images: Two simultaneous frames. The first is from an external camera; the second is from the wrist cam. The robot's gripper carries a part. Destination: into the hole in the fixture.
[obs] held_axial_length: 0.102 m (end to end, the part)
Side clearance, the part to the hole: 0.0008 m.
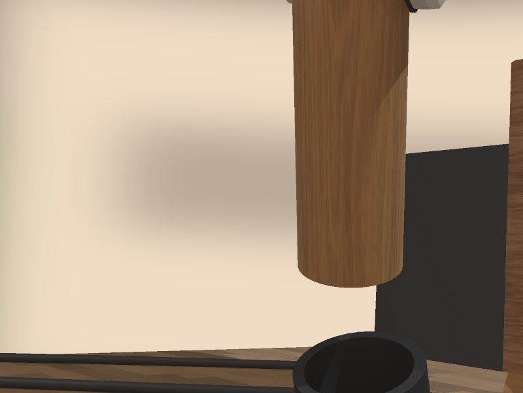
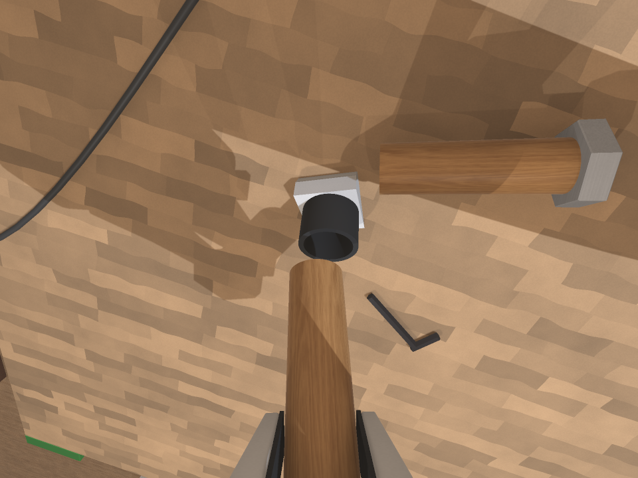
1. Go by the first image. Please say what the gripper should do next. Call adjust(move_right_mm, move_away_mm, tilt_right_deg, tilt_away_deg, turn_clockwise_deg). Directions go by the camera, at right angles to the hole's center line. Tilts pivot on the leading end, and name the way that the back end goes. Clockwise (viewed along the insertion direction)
adjust(-1.7, -10.6, -8, 0, 0)
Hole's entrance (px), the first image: (358, 366)
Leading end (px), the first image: (349, 264)
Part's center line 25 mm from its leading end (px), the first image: (350, 173)
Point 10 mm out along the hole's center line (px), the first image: (353, 332)
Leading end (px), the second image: (315, 274)
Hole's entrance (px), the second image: (328, 246)
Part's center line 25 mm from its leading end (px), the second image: (317, 319)
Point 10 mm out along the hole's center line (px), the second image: (327, 261)
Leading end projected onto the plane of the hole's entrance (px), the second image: (319, 236)
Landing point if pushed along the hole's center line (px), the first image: (361, 344)
